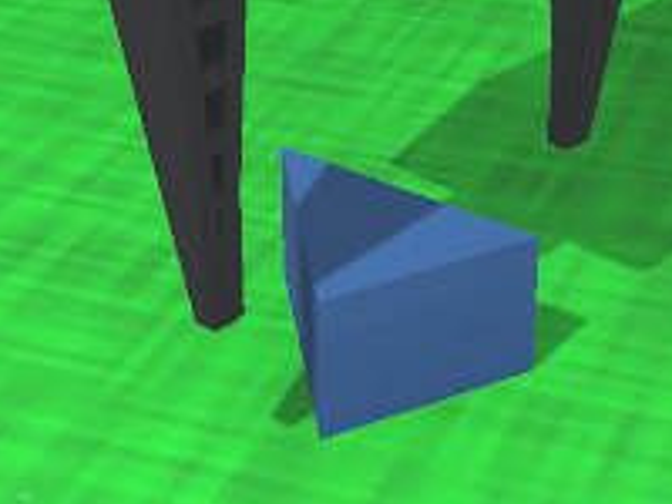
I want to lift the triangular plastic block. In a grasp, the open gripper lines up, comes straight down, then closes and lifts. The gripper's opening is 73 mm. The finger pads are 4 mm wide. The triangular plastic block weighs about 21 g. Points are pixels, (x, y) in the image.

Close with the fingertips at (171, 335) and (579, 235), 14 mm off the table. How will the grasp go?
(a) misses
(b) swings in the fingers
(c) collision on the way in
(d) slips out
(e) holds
e
